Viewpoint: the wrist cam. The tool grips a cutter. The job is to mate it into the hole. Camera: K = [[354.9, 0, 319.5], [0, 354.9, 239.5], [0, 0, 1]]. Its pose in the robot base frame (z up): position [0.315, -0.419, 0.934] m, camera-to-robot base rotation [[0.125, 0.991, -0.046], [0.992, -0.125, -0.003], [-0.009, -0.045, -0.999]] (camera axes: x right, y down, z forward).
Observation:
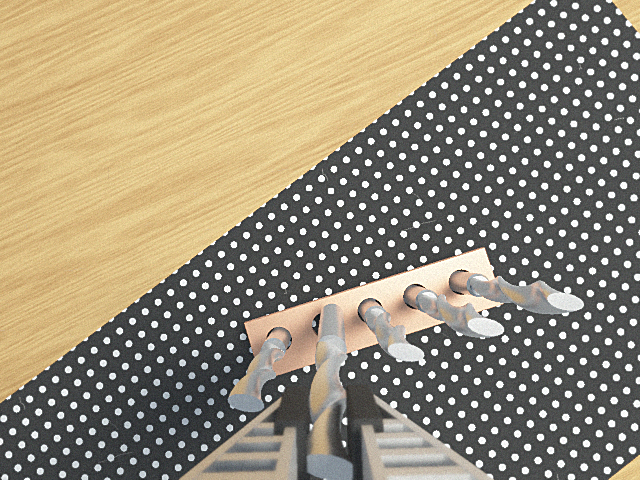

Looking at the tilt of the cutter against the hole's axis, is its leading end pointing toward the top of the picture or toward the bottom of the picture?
Up
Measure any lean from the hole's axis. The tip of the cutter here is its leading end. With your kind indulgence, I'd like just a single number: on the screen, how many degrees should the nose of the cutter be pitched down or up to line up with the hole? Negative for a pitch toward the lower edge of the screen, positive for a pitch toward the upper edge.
-6.4°
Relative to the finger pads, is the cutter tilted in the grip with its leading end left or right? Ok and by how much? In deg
1.9 degrees right
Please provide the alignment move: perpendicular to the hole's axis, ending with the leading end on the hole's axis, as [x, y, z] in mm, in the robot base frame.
[8.5, -5.2, 0.0]
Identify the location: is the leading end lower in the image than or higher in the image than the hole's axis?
Higher
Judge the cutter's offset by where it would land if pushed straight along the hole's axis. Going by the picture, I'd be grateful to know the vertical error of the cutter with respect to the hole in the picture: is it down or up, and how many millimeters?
Up, 9 mm
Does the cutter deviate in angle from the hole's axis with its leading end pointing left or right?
Right
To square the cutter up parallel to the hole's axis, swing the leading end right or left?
Left
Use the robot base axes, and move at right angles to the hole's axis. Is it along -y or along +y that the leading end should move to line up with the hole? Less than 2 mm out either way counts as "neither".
-y
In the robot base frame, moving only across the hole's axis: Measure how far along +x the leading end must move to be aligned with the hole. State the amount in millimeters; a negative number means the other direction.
9
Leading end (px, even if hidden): (331, 314)
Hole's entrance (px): (324, 325)
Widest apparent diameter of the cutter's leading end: 18 px
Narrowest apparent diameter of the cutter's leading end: 18 px
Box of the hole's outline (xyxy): [311, 312, 337, 338]
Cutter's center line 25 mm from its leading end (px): (331, 327)
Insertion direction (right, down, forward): [0.01, 0.04, 1.00]
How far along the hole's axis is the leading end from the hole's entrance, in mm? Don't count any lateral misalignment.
Can't tell exactly from nearly end-on: roughly 10 to 33 mm. A look from the side would help.
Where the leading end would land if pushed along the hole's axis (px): (331, 310)
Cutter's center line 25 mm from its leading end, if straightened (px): (333, 322)
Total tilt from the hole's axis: 6.6 degrees
